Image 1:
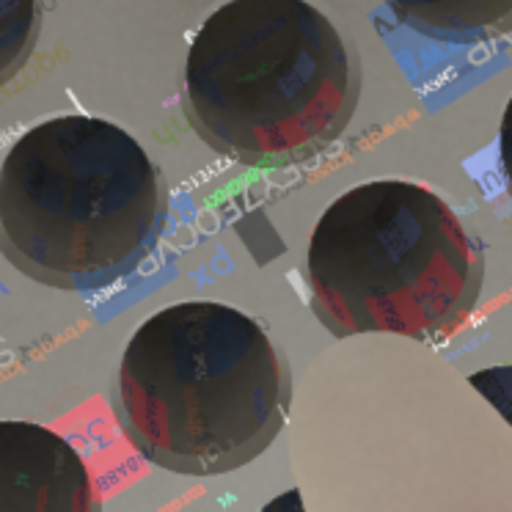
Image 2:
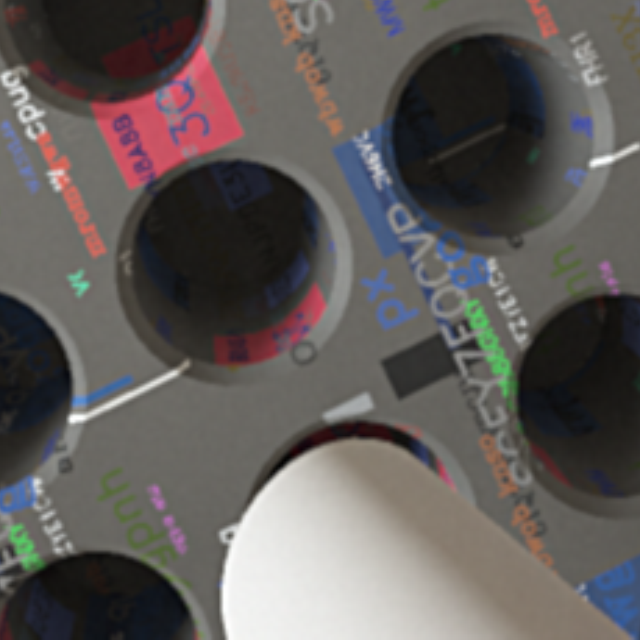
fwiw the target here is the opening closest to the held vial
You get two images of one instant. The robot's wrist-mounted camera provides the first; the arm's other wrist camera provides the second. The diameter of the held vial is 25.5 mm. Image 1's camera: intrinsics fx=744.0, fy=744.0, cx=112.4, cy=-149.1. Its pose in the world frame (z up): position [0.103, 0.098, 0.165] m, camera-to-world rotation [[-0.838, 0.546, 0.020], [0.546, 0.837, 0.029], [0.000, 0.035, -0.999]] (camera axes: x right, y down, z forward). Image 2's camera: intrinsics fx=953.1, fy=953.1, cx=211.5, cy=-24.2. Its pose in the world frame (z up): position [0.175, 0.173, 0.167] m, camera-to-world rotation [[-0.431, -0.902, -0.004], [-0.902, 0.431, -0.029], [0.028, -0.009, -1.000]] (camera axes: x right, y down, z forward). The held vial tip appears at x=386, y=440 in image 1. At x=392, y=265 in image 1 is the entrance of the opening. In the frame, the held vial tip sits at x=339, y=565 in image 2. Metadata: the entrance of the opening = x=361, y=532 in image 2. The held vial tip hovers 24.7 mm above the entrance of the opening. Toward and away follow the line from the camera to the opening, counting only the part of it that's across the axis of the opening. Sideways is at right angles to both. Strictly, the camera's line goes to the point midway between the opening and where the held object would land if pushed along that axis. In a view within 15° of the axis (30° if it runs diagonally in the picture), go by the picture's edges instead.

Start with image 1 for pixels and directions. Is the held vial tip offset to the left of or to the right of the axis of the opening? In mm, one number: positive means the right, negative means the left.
-12.6
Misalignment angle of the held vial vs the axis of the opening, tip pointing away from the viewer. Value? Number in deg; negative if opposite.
+17
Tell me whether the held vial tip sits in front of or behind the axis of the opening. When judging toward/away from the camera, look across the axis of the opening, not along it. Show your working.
Image 1: tip at x=386, y=440, opening at x=392, y=265
Image 2: tip at x=339, y=565, opening at x=361, y=532
Let g be the gap along the axis, d the offset away from image 1's camera, and s the offset to the right in image 1
s ≈ -12.6 mm
In image 1 it looks 15.6 mm out along the axis: 0.58 g + 0.81 d + 0.06 s = 15.6
In image 2 it looks -3.1 mm across the axis (right is positive): -1.0 d + 0.05 s = -3.1
Solving: g = 24.8 mm, d = 2.5 mm
Answer: behind
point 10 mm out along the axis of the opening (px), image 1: x=417, y=305
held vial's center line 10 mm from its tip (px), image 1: x=411, y=483
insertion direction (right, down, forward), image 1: [0.00, -0.04, 1.00]
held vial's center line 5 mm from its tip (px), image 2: x=363, y=595
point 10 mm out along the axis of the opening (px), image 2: x=377, y=582
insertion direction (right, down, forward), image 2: [-0.03, 0.01, 1.00]
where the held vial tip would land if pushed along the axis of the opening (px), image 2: x=307, y=445
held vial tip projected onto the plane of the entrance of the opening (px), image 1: x=330, y=314
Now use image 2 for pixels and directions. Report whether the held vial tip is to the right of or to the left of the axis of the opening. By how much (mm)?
left, 3.4 mm
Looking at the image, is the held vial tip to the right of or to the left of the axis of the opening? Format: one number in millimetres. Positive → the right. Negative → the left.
-3.4
